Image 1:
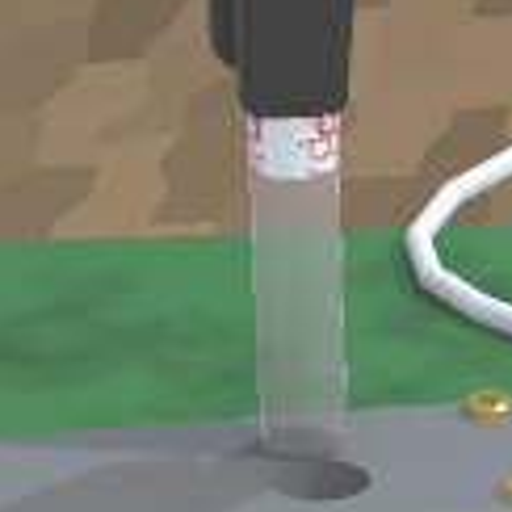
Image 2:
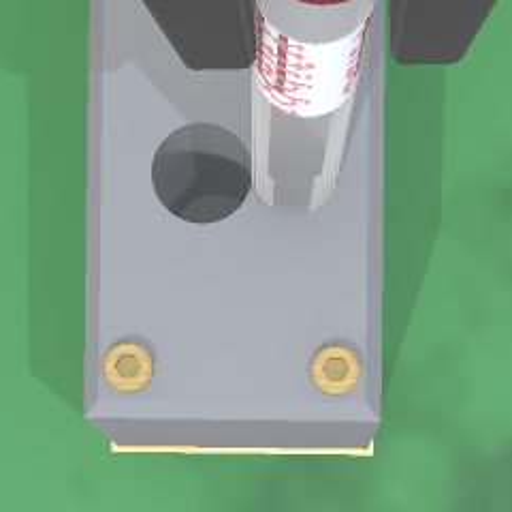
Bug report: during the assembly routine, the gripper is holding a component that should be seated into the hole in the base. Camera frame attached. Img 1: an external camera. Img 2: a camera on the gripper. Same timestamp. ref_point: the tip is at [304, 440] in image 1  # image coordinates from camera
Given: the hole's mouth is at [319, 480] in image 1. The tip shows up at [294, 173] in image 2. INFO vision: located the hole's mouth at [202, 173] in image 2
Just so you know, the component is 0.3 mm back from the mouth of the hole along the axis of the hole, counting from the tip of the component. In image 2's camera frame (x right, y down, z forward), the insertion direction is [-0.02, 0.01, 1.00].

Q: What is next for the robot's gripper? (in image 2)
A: Swing the component's back end 2° left, pivoting on its tip. Shift the component 10.7 mm left and 1.4 mm away from the camera. Then push it straight in.
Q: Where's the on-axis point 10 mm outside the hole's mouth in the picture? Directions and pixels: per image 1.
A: [318, 399]
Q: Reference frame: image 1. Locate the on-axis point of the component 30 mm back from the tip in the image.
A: [295, 194]
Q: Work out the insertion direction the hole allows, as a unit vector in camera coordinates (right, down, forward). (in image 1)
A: [0.00, 0.87, 0.49]
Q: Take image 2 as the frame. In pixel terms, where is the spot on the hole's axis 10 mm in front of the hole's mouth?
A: [196, 146]
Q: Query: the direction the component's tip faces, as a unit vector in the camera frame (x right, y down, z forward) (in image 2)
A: [-0.05, 0.03, 1.00]
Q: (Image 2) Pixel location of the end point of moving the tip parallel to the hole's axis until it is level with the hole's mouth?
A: [294, 174]
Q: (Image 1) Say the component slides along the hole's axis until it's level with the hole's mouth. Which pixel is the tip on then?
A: [304, 443]
